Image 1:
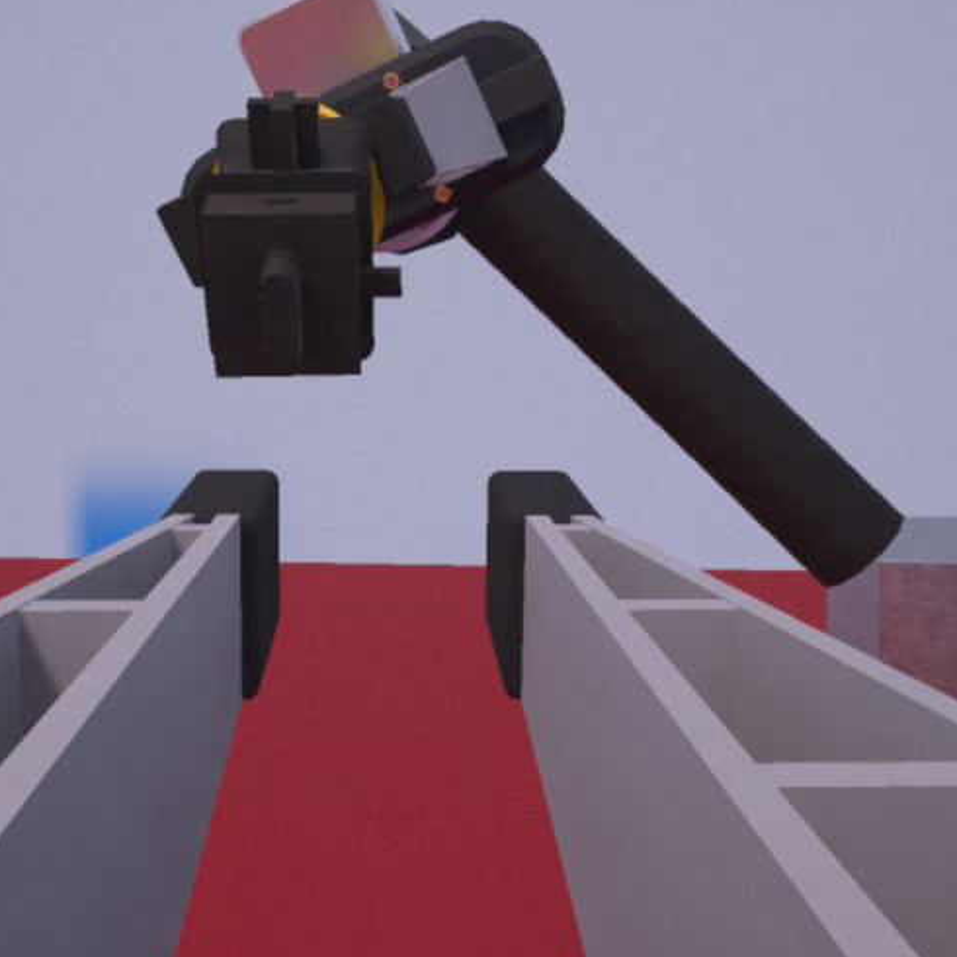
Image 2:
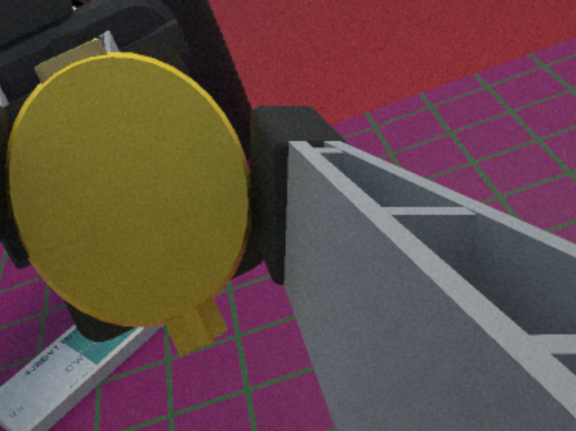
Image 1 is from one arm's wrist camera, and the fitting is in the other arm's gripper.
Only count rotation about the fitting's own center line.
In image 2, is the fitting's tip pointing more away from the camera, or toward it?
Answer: Away

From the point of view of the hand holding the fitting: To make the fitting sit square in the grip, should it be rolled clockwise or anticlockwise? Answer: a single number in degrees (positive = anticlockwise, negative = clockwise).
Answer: -25

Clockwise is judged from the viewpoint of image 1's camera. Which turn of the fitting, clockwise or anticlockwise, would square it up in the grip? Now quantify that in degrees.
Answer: Anticlockwise, 25 degrees
